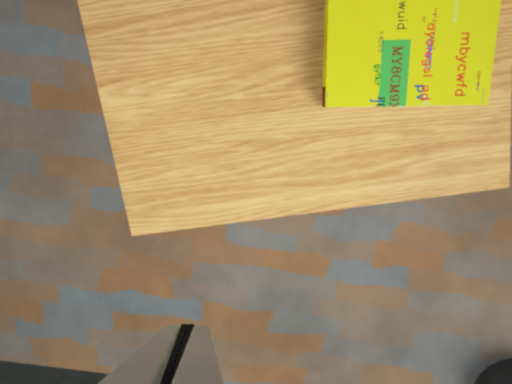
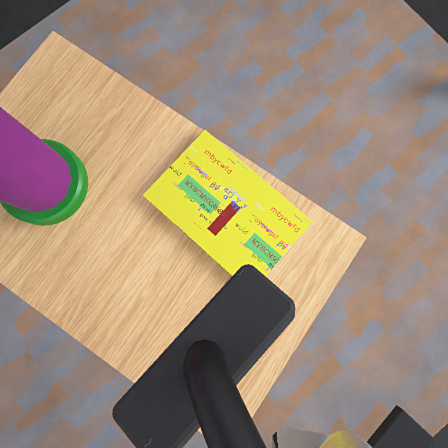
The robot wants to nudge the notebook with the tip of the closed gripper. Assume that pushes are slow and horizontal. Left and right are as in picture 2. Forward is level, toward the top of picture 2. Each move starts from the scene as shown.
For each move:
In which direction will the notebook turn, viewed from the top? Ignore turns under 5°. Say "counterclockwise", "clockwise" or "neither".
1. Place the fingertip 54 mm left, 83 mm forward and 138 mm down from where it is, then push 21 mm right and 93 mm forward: neither
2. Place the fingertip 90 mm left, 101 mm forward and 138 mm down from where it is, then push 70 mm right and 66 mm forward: counterclockwise
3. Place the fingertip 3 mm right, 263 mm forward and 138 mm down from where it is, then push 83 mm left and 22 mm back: counterclockwise
